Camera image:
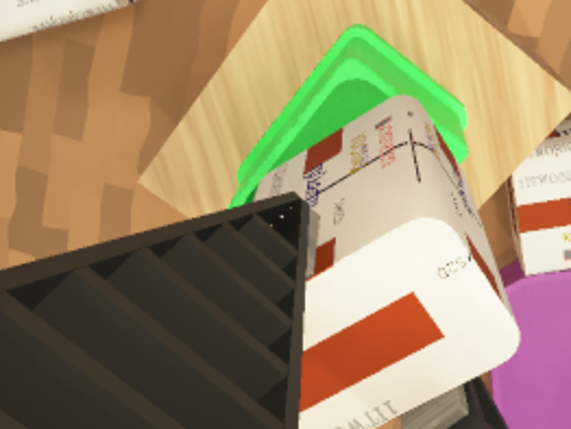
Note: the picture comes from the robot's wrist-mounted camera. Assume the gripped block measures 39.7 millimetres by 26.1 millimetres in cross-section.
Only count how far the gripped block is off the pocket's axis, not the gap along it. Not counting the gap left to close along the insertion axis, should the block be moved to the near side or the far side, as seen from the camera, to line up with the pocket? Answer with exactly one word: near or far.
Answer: far

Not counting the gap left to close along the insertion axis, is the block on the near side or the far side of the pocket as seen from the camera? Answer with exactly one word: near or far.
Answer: near

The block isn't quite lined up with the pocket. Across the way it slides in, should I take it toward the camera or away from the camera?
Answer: away

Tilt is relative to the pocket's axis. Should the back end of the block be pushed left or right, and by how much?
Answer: Left, 3°

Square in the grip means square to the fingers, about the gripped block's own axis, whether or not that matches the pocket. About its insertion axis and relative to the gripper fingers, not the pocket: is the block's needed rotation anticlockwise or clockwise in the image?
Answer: anticlockwise

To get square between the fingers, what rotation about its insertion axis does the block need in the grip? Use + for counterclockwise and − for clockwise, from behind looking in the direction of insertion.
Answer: 11°

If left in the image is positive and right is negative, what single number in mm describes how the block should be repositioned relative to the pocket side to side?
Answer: +3.8 mm

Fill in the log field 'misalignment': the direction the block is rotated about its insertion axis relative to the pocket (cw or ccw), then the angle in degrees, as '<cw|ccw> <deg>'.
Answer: cw 19
